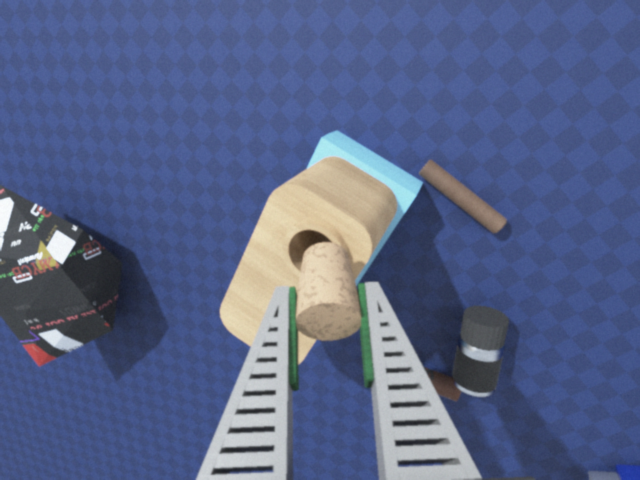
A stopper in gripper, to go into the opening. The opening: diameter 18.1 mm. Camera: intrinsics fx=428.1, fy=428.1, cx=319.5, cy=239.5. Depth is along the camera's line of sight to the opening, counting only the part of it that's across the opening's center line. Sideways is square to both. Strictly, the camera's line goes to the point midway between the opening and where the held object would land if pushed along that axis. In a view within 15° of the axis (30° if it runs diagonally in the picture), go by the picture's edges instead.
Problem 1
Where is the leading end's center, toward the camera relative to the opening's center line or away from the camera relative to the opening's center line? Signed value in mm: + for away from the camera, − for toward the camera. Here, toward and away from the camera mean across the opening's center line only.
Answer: -5.4
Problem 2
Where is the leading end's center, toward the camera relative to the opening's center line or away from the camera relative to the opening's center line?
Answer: toward
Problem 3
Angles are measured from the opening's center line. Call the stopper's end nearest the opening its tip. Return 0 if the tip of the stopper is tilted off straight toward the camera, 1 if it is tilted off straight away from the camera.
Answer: 0
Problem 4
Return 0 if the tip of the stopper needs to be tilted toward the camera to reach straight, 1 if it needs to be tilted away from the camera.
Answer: 1
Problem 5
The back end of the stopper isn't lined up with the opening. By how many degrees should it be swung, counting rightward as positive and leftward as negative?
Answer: -29°
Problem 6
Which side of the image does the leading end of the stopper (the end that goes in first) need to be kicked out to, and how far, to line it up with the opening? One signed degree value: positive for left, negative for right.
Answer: -29°
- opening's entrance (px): (312, 254)
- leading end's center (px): (325, 258)
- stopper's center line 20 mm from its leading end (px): (328, 308)
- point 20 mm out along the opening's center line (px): (288, 281)
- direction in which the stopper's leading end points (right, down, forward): [-0.03, -0.71, 0.70]
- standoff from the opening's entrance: 5.0 mm
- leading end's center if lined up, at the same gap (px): (307, 260)
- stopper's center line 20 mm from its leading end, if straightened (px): (301, 287)
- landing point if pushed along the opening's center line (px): (330, 251)
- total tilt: 30°
